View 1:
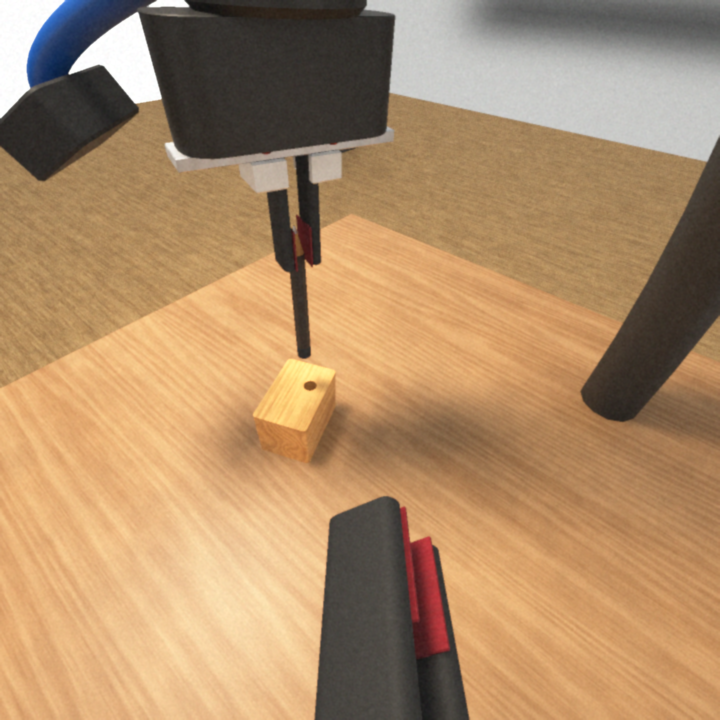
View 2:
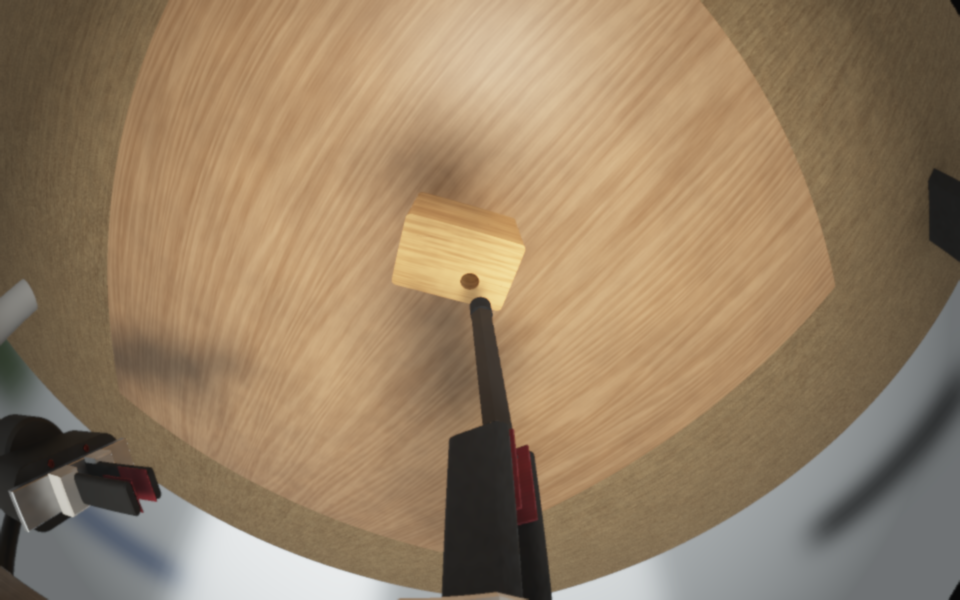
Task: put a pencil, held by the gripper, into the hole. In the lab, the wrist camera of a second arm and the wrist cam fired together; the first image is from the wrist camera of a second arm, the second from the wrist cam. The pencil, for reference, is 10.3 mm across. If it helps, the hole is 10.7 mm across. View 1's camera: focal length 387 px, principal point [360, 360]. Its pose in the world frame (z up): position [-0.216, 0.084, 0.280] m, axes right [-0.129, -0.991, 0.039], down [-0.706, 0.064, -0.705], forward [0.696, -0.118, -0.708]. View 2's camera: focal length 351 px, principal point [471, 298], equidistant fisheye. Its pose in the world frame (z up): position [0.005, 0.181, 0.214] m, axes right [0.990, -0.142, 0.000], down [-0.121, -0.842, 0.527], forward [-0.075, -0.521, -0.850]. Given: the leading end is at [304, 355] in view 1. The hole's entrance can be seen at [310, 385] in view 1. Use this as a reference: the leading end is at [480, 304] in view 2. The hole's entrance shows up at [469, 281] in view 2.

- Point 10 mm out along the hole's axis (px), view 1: [309, 377]
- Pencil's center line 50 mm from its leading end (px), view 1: [299, 299]
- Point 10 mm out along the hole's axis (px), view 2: [469, 290]
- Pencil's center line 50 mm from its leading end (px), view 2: [491, 379]
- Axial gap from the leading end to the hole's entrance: 28.9 mm
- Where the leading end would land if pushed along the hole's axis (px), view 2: [478, 276]
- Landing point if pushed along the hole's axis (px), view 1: [306, 380]
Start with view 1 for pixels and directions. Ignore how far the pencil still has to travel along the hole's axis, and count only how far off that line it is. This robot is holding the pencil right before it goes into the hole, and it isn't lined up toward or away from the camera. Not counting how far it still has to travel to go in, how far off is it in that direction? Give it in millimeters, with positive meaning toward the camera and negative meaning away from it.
-5.5 mm
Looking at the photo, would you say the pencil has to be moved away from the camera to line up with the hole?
No
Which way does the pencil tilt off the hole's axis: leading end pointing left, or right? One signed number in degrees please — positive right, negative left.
0
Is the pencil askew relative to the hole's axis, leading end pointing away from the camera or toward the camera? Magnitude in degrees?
Toward, 3°
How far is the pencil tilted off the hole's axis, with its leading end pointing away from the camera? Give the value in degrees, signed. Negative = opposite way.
-3
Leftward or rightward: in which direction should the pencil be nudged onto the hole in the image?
Rightward
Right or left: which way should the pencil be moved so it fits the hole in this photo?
right
